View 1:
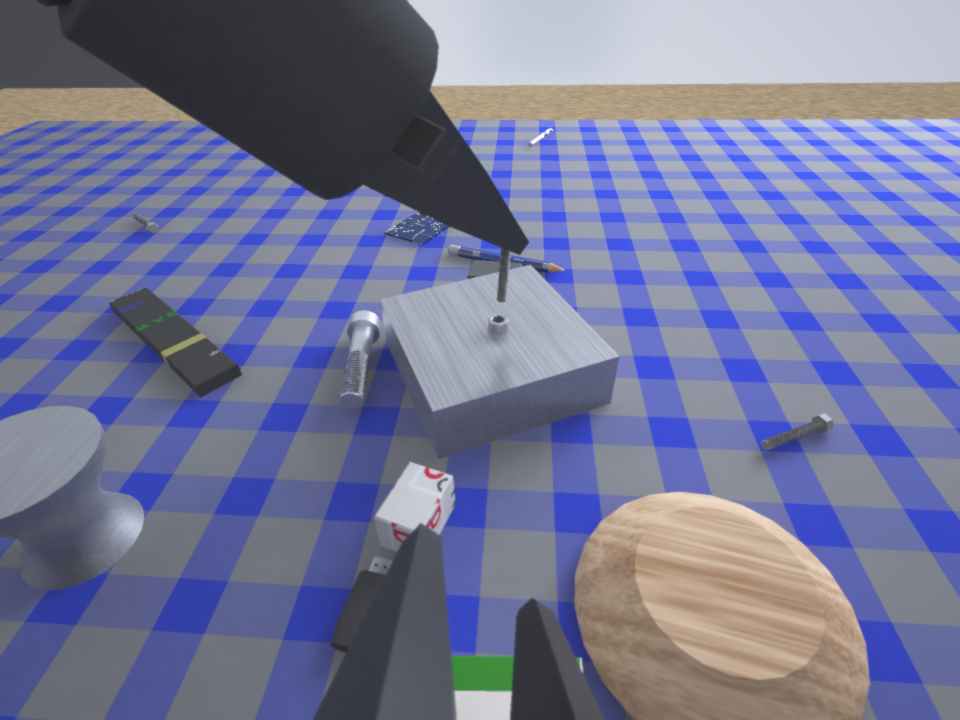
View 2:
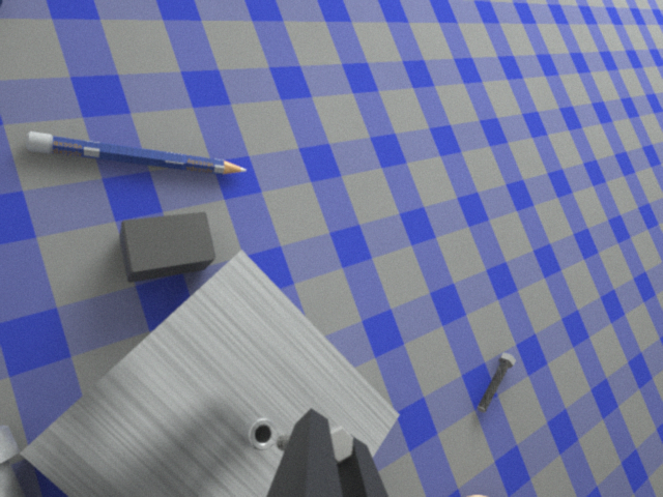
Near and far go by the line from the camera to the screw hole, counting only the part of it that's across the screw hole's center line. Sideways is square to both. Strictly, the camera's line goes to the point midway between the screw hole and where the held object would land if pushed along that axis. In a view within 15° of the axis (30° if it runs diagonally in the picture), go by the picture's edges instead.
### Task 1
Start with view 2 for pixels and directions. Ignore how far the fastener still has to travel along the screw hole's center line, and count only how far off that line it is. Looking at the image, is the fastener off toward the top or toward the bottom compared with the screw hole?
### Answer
It's off toward the bottom of the image.

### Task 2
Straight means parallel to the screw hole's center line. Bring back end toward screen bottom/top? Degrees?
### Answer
Toward screen bottom, 5.4°

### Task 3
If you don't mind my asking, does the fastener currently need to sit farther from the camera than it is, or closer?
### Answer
closer
